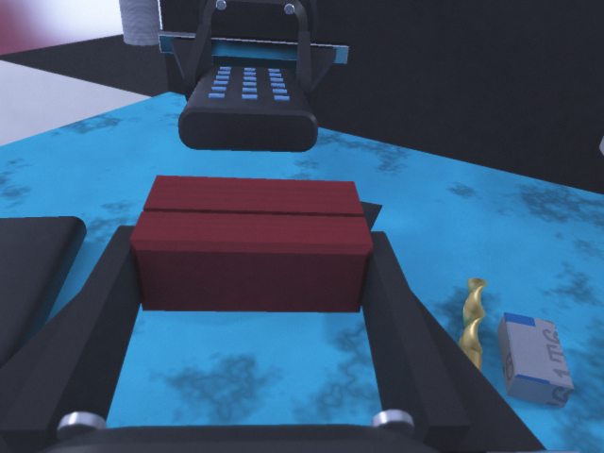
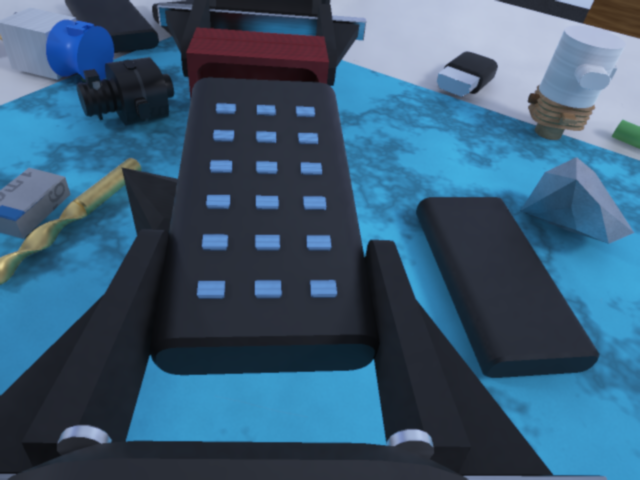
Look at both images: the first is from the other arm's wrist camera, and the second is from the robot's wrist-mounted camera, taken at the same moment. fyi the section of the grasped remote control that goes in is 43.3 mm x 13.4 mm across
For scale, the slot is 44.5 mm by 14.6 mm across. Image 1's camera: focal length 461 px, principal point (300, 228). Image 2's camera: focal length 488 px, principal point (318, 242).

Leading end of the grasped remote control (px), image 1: (249, 131)
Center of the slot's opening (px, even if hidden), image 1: (256, 211)
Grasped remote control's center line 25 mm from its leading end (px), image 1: (249, 112)
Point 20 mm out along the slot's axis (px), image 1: (258, 175)
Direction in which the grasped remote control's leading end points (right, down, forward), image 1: [0.09, 0.46, -0.88]
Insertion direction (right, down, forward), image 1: [0.05, 0.58, -0.82]
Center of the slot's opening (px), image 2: (258, 85)
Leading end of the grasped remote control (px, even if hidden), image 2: (265, 97)
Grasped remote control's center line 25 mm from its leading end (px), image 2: (265, 148)
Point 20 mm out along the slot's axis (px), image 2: (256, 109)
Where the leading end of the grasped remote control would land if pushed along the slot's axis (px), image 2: (267, 60)
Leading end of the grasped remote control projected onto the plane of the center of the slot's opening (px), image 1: (244, 180)
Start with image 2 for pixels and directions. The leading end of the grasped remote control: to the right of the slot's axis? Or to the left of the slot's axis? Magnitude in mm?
2.6 mm right
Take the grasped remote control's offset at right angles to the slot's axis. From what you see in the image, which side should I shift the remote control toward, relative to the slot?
The left
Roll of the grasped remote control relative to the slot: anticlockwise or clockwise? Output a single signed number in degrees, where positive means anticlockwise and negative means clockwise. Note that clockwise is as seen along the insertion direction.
0.0
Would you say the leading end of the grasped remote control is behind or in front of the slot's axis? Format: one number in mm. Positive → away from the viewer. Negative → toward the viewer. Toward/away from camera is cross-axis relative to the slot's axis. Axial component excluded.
-9.6
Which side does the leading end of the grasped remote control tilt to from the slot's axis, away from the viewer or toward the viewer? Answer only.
Toward
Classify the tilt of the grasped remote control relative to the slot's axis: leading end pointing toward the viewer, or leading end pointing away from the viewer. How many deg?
7.9° toward
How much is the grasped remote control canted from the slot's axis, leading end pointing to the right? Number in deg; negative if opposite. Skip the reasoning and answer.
-2.5
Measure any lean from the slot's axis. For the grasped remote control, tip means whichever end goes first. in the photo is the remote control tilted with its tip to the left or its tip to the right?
left
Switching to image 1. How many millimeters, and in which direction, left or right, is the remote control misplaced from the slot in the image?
3.7 mm, left
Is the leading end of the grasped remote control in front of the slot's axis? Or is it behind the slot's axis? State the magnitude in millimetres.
9.2 mm in front
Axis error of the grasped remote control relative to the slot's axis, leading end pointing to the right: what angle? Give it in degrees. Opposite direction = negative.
+1.6
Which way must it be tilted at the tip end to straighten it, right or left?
left
